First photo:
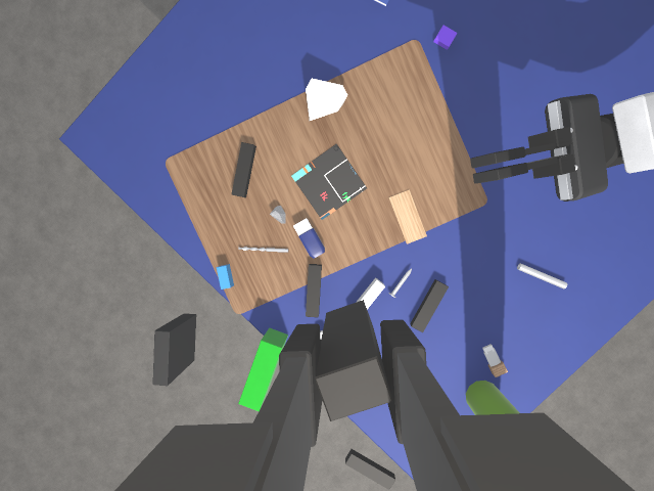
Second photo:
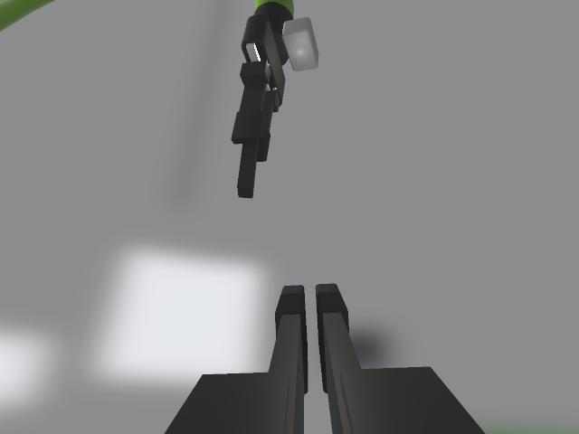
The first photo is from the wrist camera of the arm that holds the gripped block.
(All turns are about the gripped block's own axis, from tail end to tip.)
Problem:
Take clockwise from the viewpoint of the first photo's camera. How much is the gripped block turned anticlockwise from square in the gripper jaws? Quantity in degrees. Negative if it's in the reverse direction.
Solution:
16
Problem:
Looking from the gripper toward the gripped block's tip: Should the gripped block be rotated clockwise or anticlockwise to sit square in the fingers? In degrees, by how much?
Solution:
Clockwise, 16 degrees
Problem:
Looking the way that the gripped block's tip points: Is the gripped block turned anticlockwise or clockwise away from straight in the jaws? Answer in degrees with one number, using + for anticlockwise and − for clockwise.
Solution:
16
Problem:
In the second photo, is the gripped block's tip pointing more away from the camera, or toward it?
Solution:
Toward
